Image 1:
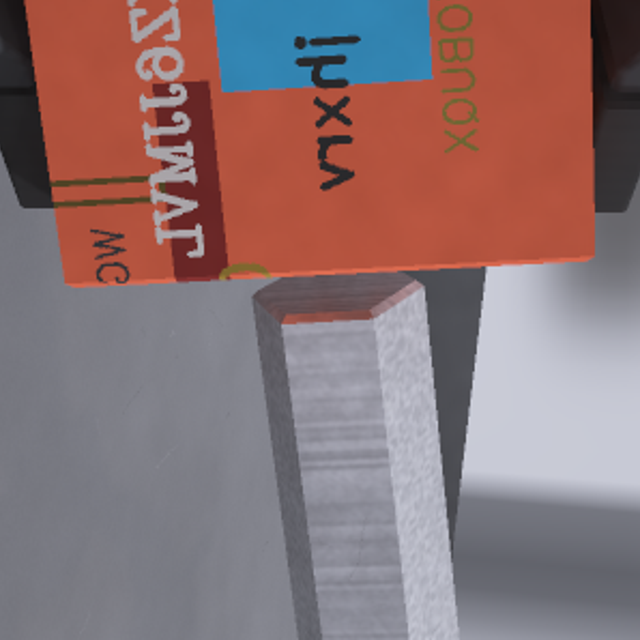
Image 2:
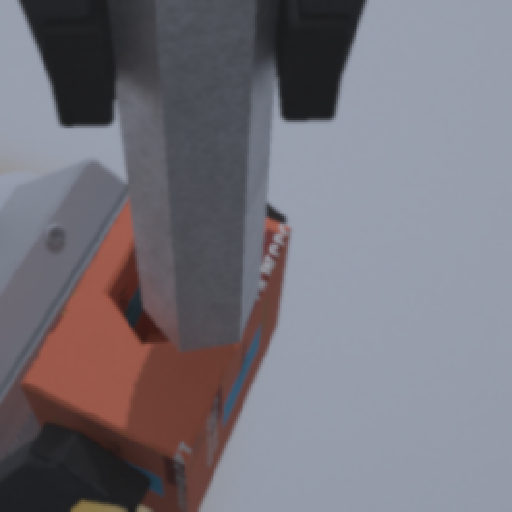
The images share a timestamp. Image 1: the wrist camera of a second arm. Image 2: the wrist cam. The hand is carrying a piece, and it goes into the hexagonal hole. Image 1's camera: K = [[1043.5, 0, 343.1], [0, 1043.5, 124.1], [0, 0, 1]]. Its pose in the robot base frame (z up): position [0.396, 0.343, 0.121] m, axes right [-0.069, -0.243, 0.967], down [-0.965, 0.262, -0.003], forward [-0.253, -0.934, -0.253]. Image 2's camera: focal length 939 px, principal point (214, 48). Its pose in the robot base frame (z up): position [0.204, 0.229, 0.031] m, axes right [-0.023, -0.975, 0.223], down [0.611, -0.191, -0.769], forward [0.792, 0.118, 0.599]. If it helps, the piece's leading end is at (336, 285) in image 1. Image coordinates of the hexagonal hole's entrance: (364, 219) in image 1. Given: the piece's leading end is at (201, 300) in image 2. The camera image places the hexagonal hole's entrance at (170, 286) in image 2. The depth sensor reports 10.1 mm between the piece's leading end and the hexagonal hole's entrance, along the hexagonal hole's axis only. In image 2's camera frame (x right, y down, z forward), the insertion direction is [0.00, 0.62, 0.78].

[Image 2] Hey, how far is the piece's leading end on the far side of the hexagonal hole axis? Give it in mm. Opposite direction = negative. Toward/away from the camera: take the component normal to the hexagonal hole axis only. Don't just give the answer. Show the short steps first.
Image 2: tip at (201, 300), hexagonal hole at (170, 286)
Image 1: tip at (336, 285), hexagonal hole at (364, 219)
Let g be the gap along the axis, d the offset away from image 2's camera, and s the offset to the right in image 2
s ≈ 5.2 mm
In image 2 it looks -2.7 mm out along the axis: 0.41 g + 0.91 d - 0.03 s = -2.7
In image 1 it looks 6.9 mm out along the axis: 0.95 g + 0.16 d - 0.27 s = 6.9
Solving: g = 10.0 mm, d = -7.3 mm
Answer: -7.3

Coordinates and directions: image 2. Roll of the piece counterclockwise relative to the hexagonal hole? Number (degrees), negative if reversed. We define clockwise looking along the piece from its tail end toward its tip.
+4

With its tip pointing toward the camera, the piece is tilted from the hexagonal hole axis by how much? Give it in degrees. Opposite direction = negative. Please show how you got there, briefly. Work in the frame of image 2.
If it were straight, the piece would be seen about 24° from end-on
It's seen about 26° from end-on
Its tail end leans 26 - 24 = 2° away from the camera, so its tip points toward the camera
Answer: +2
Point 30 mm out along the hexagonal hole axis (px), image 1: (383, 488)
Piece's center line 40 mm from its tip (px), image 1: (373, 606)
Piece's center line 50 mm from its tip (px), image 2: (197, 117)
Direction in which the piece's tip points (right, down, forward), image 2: [0.00, 0.66, 0.76]
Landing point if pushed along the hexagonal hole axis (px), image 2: (202, 325)
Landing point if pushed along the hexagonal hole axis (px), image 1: (329, 197)

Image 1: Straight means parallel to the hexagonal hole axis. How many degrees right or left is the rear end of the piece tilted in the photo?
2° right.

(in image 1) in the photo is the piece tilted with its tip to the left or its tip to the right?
left
